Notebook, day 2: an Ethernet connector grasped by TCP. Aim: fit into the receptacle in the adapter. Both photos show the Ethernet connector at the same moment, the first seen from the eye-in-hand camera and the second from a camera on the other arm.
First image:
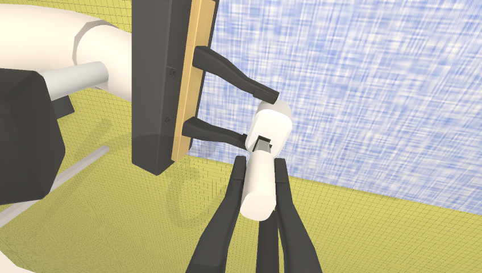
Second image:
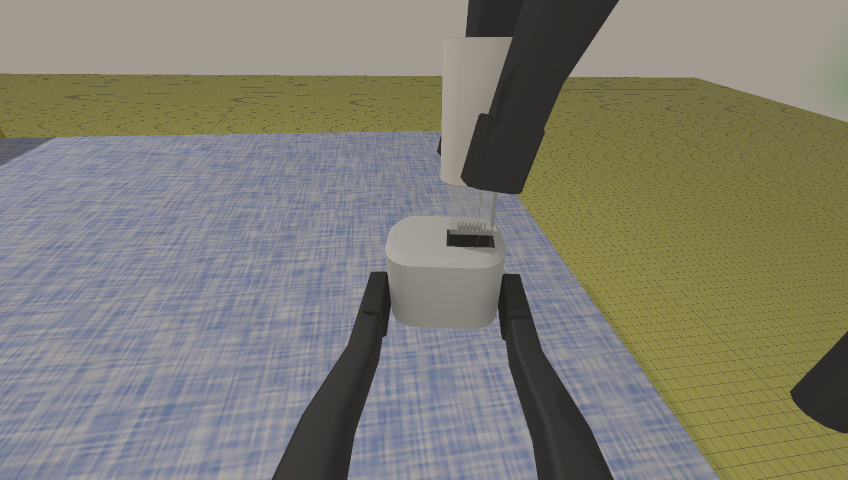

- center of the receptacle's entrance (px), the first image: (261, 145)
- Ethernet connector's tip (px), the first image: (260, 148)
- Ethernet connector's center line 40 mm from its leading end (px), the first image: (258, 196)
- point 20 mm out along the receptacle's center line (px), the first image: (257, 163)
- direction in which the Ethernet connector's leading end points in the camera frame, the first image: [0.12, -0.49, 0.86]
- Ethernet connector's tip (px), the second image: (470, 229)
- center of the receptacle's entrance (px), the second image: (470, 238)
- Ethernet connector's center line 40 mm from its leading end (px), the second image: (482, 69)
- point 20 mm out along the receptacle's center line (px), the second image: (474, 173)
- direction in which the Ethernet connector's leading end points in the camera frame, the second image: [0.01, 0.85, 0.52]
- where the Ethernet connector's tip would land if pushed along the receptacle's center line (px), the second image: (469, 238)
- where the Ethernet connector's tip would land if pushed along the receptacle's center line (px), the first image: (261, 145)
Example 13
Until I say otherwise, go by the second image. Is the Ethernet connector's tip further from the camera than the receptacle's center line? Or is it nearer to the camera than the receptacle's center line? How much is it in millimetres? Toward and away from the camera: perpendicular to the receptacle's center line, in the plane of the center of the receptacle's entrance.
0 mm
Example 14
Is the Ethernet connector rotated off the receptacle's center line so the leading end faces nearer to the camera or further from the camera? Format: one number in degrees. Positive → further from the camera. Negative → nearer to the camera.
-5
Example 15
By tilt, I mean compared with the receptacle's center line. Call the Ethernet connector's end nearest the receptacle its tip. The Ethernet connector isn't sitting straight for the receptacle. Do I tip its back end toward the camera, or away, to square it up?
Toward
